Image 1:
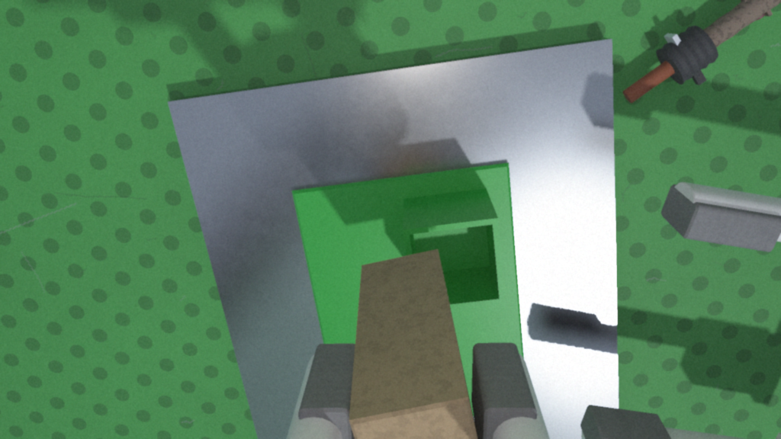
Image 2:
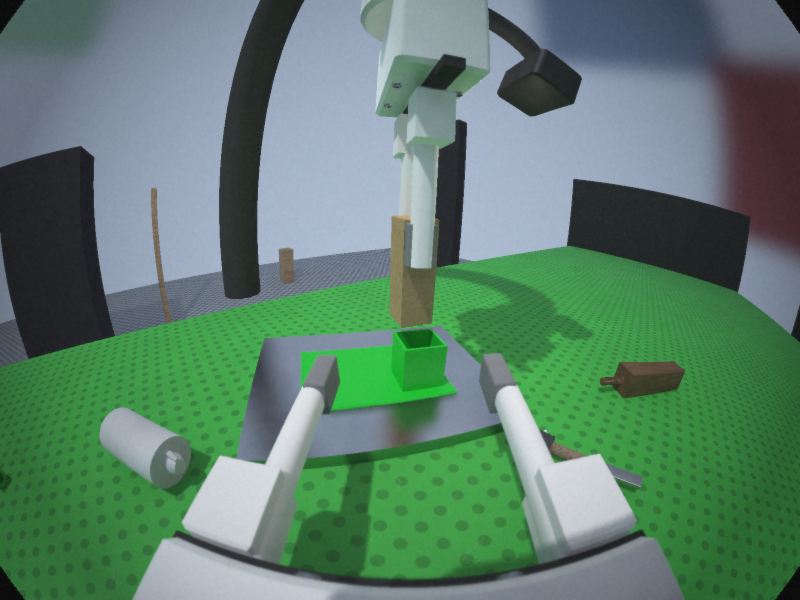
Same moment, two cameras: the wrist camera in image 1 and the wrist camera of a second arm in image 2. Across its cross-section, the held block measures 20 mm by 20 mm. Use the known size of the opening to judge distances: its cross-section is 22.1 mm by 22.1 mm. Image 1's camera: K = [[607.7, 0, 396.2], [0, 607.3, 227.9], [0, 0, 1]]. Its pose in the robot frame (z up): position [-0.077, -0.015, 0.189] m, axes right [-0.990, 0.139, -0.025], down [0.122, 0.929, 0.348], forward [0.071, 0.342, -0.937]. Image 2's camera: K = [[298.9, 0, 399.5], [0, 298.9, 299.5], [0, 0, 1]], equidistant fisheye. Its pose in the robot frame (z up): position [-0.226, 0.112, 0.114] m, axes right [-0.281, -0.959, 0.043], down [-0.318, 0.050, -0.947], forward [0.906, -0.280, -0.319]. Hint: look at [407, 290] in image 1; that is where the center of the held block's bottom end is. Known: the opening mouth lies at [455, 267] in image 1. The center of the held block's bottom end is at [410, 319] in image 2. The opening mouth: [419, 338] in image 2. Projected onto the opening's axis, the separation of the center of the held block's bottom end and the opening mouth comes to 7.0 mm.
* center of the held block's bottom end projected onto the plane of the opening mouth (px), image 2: [409, 329]
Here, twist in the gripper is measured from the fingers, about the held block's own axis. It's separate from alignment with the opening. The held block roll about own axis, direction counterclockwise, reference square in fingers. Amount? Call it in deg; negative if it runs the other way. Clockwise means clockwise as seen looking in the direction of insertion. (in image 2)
11.3
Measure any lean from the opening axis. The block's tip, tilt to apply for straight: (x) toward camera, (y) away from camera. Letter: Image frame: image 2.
x
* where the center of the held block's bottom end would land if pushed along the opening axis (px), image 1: [407, 278]
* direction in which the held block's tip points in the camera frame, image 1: [-0.02, -0.37, 0.93]
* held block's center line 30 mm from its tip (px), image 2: [412, 271]
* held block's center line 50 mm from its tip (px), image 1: [417, 413]
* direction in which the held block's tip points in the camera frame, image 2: [-0.03, 0.93, 0.36]
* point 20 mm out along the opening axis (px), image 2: [421, 306]
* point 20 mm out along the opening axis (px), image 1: [460, 301]
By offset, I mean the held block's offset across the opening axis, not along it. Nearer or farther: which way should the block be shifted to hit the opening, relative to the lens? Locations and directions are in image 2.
Nearer
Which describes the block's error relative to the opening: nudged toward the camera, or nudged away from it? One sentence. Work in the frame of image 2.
It's nudged away from the camera.
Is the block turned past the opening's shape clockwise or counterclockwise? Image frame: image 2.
counterclockwise
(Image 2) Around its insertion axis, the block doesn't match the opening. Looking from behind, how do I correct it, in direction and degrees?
Clockwise by 4.5°
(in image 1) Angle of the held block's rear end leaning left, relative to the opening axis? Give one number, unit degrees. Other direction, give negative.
-2.4
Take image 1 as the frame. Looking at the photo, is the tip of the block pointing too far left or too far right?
It's pointing too far left.
